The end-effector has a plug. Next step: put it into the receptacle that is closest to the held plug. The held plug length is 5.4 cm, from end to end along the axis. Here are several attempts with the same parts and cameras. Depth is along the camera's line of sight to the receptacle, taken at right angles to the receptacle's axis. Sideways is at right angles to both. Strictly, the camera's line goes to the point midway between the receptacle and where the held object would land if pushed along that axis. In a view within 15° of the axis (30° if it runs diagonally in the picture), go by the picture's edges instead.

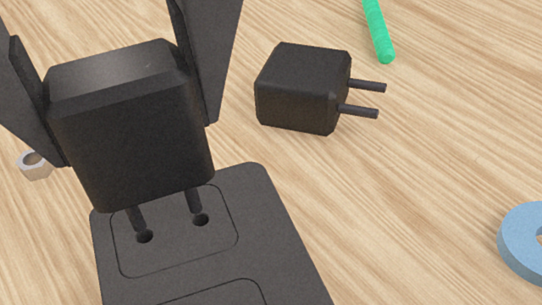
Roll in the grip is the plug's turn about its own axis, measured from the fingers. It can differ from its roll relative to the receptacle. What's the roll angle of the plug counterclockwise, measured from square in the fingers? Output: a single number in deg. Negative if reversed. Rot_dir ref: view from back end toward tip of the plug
0.0
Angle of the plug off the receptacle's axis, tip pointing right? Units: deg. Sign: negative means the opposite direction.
+1.7
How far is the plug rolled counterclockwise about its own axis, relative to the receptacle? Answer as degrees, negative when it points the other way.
+0.3
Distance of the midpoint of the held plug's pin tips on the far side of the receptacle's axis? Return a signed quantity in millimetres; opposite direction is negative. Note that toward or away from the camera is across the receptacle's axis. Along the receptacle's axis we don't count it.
+2.1
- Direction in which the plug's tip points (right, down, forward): [0.11, 0.67, 0.74]

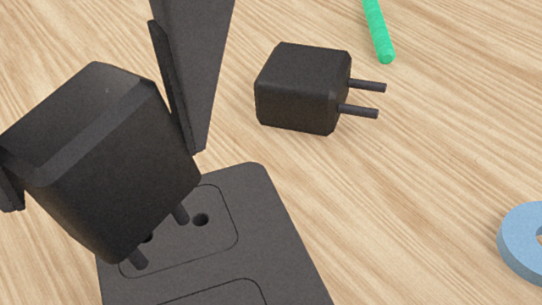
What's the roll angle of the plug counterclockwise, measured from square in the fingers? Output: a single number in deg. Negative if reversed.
+26.6
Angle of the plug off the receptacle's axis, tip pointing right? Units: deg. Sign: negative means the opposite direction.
+10.2
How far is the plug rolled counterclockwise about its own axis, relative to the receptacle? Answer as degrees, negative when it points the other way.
+31.4
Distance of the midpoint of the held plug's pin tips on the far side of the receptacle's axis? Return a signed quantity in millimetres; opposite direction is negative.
-8.1
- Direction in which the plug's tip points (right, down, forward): [0.21, 0.56, 0.80]
